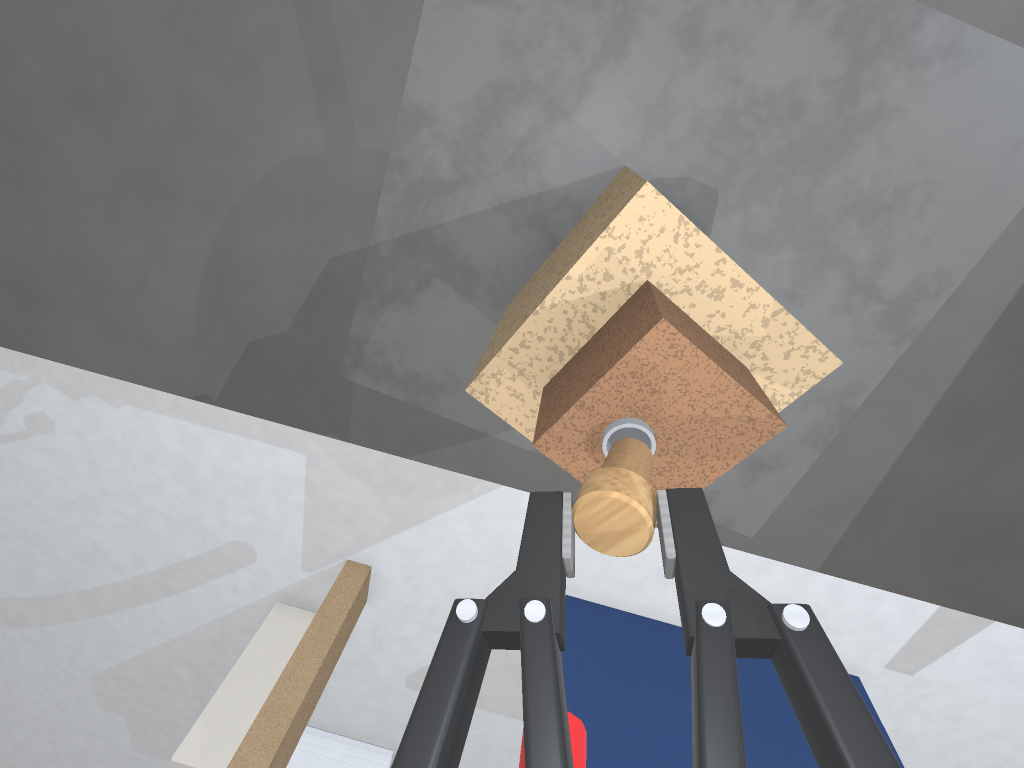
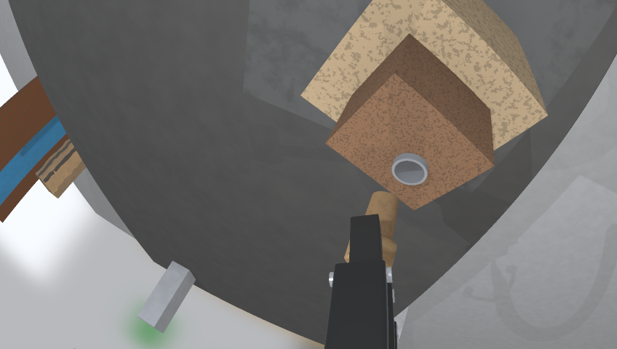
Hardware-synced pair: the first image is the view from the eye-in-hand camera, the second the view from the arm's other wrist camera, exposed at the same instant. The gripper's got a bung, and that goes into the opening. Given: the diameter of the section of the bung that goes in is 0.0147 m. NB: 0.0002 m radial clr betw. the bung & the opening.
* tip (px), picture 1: (630, 456)
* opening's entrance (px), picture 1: (628, 446)
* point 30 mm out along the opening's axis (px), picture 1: (636, 503)
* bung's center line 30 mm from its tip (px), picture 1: (612, 520)
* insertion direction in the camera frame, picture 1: [0.14, -0.43, 0.89]
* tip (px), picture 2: (385, 198)
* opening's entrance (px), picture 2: (409, 172)
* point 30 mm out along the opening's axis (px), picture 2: (396, 221)
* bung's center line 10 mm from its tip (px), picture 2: (380, 217)
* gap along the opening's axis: 17.8 mm
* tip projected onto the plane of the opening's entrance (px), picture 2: (393, 171)
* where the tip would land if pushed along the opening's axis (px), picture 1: (627, 426)

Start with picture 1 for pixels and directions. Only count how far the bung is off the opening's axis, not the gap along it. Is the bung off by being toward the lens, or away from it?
Toward the lens, 8.0 mm.

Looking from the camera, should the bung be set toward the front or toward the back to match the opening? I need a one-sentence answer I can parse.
It should be set toward the back.

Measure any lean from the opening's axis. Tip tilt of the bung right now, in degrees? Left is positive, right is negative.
-13°

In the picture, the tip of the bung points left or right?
right

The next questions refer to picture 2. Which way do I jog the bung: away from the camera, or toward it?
toward

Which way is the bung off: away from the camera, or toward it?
away

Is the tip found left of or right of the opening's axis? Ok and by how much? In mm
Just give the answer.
left, 7.6 mm

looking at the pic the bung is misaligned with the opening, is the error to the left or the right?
to the left
